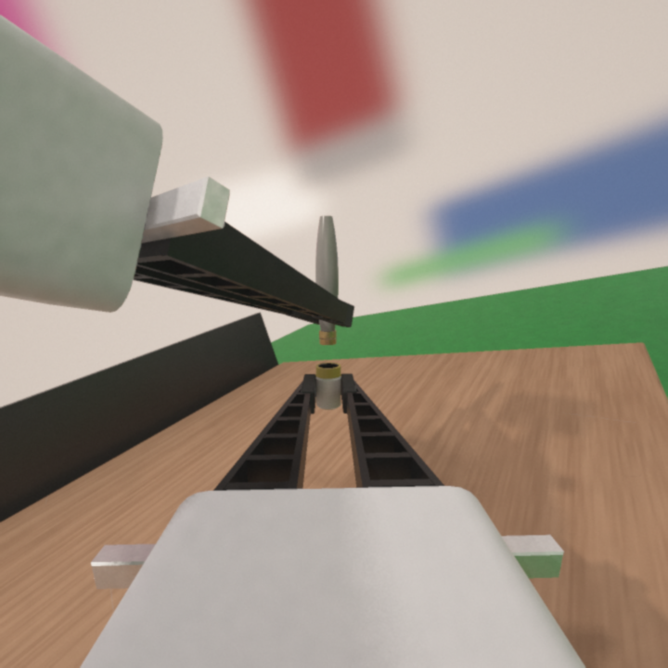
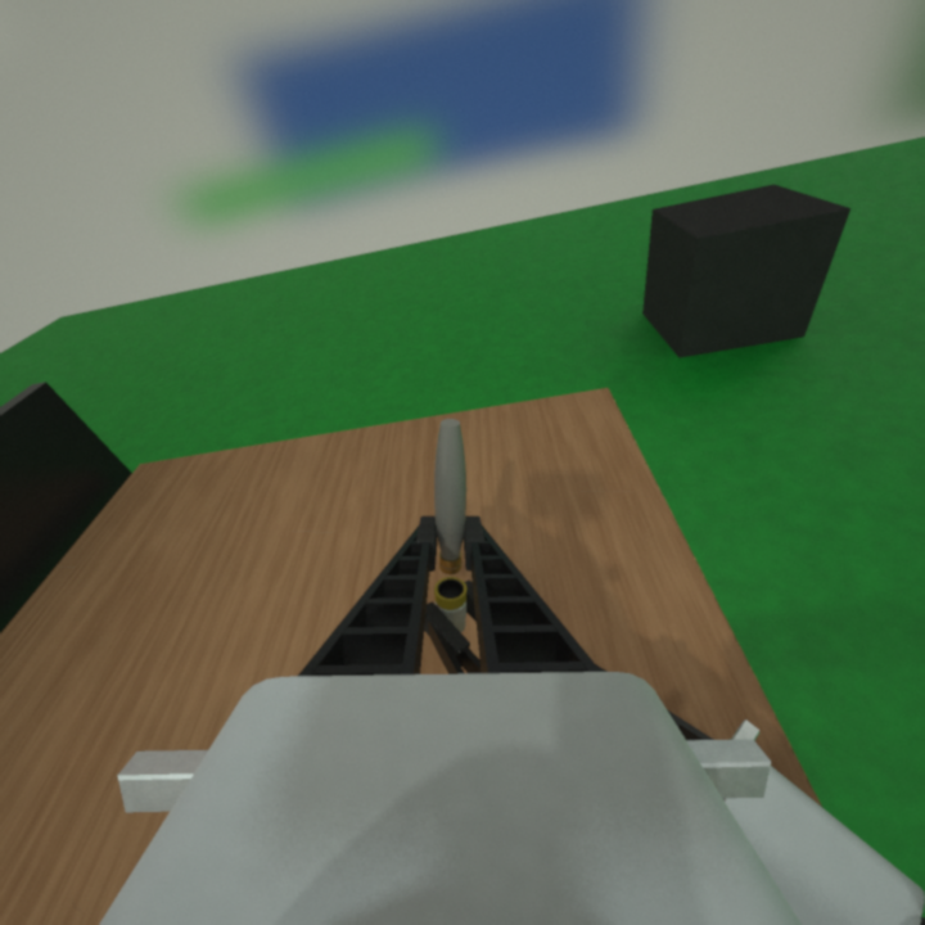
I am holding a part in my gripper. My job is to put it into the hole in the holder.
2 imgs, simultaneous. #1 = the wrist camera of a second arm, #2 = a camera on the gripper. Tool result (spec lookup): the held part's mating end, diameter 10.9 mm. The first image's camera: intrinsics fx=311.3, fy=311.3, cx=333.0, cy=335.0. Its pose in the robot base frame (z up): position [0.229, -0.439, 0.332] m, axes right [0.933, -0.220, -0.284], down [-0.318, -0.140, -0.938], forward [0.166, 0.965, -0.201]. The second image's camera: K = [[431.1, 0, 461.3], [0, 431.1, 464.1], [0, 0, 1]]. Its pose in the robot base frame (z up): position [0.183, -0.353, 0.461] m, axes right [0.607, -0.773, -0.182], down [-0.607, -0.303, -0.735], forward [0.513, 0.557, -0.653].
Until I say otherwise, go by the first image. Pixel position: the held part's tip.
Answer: [328, 343]
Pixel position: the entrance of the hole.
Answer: [328, 365]
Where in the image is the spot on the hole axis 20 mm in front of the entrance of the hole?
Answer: [327, 335]
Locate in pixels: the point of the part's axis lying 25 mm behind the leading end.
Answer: [327, 304]
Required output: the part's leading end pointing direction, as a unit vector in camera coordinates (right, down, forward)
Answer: [0.01, 0.99, 0.17]
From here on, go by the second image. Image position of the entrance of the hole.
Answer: [450, 588]
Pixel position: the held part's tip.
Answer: [450, 567]
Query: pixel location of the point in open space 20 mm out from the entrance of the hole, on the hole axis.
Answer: [450, 558]
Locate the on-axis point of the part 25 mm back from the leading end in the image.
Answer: [450, 526]
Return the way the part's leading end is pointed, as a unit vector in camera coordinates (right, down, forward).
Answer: [-0.01, 0.87, 0.50]
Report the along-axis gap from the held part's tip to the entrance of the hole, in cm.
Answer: 1.4
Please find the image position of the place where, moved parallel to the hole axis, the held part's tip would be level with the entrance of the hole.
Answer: [450, 588]
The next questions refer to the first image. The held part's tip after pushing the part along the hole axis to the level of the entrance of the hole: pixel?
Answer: [328, 365]
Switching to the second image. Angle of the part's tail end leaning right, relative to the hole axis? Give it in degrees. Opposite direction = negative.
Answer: 0
